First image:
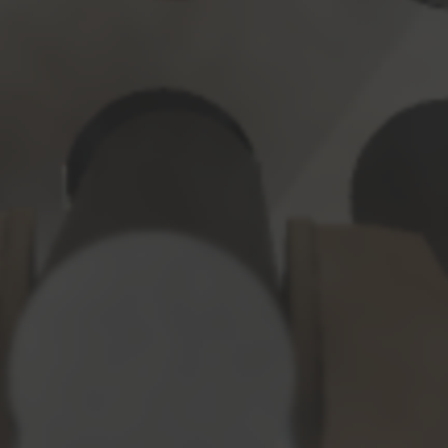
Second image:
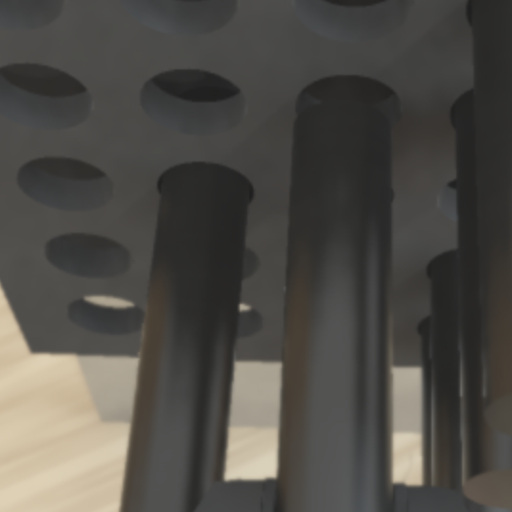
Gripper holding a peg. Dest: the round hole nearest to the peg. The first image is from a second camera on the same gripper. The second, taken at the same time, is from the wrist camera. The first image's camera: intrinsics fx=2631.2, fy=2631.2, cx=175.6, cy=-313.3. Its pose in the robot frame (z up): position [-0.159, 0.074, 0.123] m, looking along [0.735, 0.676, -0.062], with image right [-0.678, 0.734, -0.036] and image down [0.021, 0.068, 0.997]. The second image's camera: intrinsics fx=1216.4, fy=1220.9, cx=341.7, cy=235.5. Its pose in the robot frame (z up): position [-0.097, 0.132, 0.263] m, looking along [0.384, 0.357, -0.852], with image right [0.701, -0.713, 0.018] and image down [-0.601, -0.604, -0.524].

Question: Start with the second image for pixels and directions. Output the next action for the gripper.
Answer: Move the peg 0.7 mm right. Then slide it straight in.
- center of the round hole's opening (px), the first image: [162, 188]
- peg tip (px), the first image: [172, 202]
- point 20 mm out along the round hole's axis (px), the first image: [160, 232]
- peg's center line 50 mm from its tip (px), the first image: [156, 333]
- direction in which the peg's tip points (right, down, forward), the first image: [0.01, 0.08, 1.00]
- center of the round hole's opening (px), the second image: [348, 108]
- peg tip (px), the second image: [342, 130]
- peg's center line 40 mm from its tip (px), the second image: [335, 446]
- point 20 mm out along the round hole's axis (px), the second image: [343, 250]
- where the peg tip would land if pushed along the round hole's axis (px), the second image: [343, 106]
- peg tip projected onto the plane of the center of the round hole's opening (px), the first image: [172, 194]
